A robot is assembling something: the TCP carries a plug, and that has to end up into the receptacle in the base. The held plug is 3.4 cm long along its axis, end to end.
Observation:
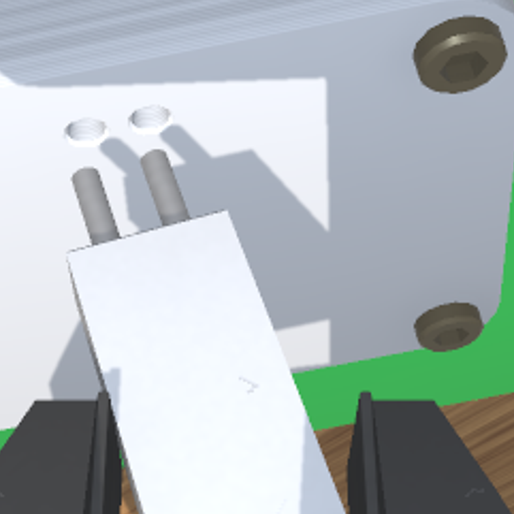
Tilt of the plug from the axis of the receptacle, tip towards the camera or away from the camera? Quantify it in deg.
1° away

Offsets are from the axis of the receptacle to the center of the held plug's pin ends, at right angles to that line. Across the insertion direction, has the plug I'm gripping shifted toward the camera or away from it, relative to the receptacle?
It has shifted toward the camera.

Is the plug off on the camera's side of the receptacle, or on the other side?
the camera's side

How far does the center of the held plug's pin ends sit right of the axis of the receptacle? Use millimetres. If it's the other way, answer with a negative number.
-0.3

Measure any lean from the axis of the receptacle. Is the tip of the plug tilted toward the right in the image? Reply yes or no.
no

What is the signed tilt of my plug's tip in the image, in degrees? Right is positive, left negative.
-9°

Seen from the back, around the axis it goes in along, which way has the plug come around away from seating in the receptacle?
Clockwise

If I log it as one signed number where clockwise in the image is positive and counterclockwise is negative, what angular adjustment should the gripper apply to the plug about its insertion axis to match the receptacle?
-7°

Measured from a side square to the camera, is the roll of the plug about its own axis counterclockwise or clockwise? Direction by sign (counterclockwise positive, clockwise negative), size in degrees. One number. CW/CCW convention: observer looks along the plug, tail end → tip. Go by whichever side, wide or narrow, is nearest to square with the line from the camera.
-7

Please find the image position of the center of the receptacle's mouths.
[118, 126]

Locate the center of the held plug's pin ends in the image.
[119, 167]

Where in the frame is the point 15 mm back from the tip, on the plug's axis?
[179, 341]

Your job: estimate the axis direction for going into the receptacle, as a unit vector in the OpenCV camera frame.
[-0.15, -0.82, 0.56]

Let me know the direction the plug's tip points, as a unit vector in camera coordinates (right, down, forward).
[-0.31, -0.78, 0.55]

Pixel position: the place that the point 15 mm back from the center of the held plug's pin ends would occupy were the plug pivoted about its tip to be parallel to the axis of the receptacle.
[143, 350]
